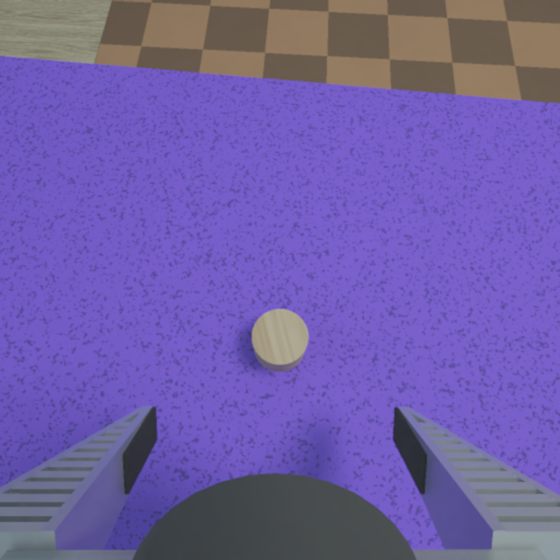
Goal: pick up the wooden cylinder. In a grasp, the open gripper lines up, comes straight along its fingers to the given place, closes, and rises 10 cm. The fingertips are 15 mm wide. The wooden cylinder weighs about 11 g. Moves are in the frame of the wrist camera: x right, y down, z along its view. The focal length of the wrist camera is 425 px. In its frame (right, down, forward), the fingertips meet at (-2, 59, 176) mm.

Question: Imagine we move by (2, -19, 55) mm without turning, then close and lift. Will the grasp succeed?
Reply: Yes.
